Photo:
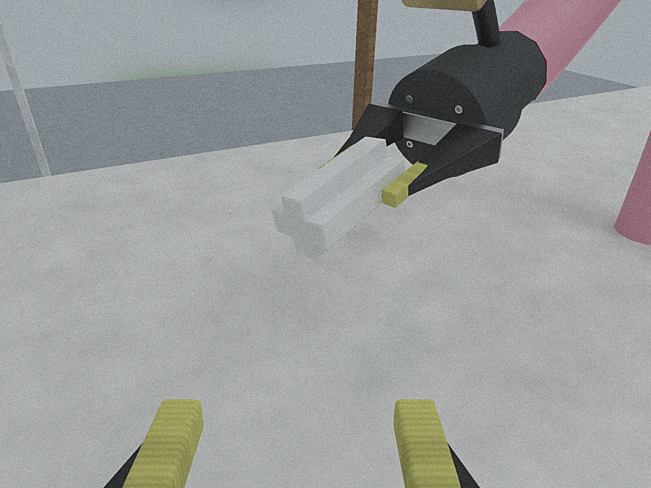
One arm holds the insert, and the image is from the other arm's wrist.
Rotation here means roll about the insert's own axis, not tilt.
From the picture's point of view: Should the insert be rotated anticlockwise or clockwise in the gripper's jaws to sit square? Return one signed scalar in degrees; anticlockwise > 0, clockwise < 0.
-6.0

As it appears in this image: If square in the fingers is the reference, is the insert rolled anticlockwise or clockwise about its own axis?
anticlockwise

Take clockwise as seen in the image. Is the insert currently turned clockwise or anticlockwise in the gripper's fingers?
anticlockwise

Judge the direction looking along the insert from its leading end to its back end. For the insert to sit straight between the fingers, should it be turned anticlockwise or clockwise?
clockwise
